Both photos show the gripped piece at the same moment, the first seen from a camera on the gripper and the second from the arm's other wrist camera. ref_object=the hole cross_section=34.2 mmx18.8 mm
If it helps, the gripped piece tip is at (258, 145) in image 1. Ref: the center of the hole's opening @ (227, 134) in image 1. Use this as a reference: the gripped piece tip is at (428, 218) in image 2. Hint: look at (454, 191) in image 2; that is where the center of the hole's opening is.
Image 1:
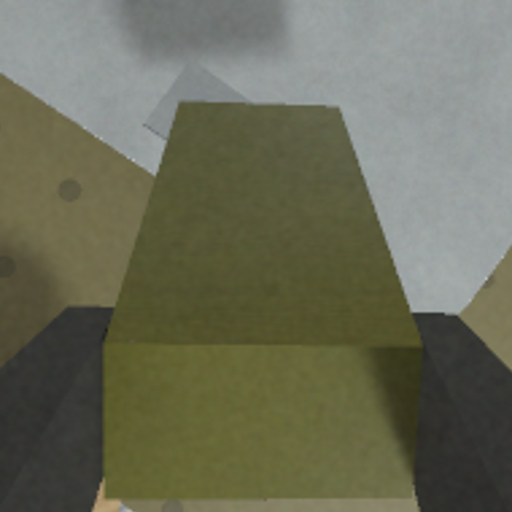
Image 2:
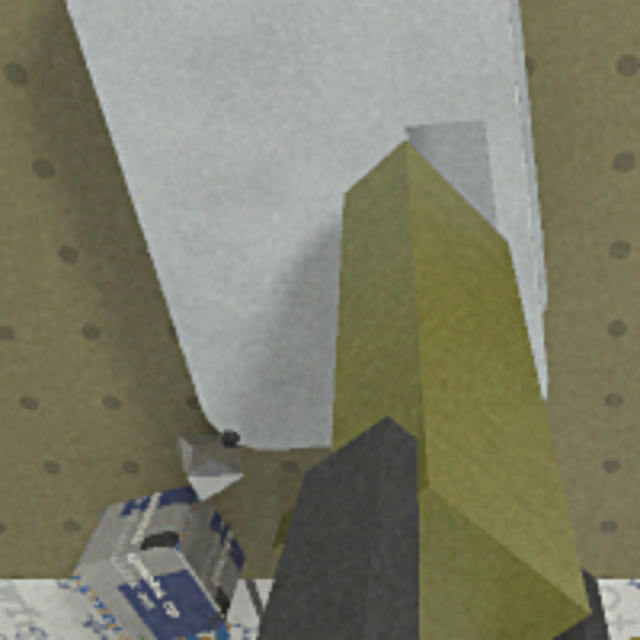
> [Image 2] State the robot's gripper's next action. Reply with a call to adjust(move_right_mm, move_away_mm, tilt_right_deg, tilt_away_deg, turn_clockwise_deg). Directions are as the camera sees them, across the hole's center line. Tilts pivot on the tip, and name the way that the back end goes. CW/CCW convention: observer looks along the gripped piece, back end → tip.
adjust(4.8, 2.3, -7, 1, 34)

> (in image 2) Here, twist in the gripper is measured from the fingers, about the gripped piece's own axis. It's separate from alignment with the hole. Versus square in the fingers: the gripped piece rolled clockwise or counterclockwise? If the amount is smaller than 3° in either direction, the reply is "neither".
neither
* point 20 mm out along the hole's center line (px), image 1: (233, 149)
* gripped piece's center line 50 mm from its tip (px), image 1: (259, 225)
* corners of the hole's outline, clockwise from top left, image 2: (403, 126), (484, 119), (500, 251), (425, 257)
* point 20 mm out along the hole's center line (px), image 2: (448, 229)
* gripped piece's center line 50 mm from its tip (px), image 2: (439, 340)
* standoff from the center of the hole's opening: 2.13 cm
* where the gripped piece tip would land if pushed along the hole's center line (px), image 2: (435, 178)
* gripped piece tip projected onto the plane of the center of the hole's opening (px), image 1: (249, 129)
